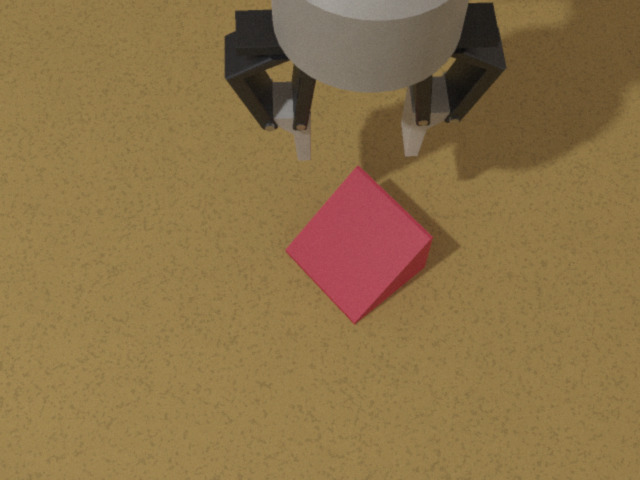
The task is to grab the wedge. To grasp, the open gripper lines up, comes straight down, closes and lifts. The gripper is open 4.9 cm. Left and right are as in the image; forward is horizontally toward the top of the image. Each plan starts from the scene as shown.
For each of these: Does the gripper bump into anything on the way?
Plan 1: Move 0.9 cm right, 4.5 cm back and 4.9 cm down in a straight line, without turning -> Yes
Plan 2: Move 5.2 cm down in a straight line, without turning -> No
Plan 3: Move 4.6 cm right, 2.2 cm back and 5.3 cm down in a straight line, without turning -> Yes
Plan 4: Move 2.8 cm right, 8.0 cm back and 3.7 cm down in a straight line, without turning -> No
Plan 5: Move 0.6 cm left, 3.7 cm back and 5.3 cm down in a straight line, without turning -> Yes
